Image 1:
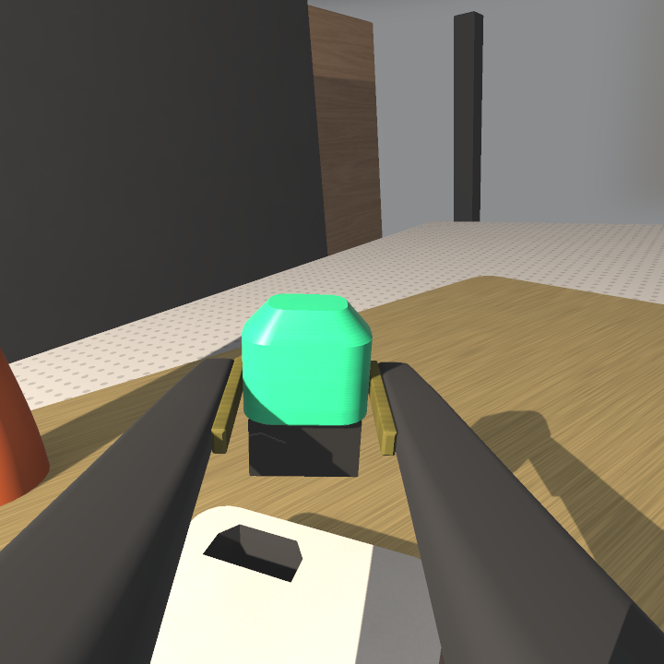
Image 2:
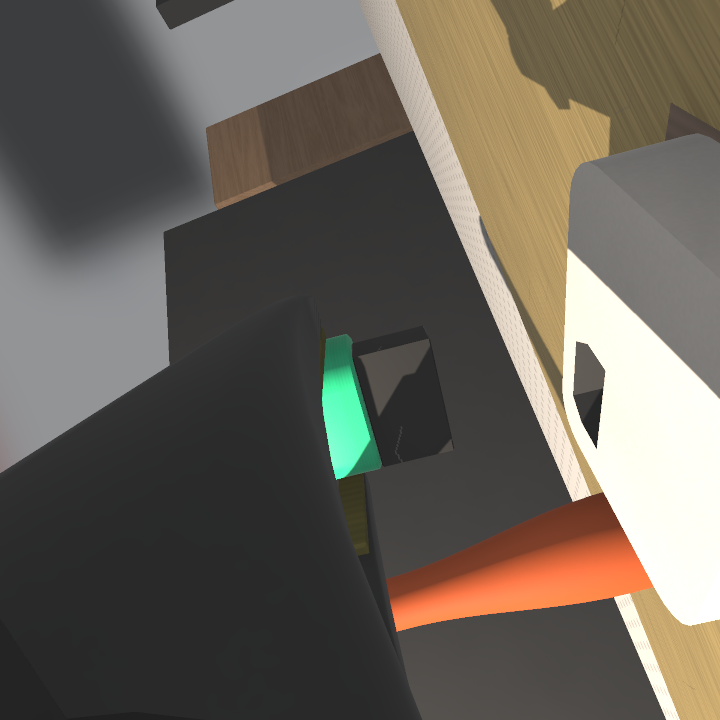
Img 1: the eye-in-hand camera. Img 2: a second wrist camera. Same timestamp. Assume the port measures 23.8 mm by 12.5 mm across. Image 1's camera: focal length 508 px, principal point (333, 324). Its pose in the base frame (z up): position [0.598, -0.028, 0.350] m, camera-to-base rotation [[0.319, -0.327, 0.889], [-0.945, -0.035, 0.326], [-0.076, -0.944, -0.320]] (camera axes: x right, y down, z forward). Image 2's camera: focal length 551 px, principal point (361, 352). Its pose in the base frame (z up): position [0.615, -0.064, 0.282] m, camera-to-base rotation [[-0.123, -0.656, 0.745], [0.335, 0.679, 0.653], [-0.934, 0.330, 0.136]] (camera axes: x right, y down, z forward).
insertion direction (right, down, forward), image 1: [-0.04, 0.93, 0.36]
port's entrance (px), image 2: (587, 390)
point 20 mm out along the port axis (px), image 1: (256, 484)
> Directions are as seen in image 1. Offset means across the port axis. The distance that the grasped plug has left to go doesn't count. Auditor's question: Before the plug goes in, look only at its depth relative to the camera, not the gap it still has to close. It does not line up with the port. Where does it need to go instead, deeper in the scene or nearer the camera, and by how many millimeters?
Deeper in the scene, 3.9 mm
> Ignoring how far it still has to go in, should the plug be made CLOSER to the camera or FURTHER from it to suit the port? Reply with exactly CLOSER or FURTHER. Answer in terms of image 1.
FURTHER
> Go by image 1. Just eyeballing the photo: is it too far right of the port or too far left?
It's too far right.
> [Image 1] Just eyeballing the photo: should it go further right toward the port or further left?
It should go further left.
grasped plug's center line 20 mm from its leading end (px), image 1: (306, 381)
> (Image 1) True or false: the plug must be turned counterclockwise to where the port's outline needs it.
False
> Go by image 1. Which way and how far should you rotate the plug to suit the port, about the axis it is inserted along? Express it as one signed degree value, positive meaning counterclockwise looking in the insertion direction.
-21°
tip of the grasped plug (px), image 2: (437, 382)
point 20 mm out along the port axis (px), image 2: (490, 413)
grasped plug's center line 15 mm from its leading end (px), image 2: (362, 401)
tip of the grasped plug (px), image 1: (304, 460)
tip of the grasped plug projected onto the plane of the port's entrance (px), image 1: (301, 559)
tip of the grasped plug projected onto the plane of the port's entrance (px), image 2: (588, 345)
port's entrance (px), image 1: (257, 549)
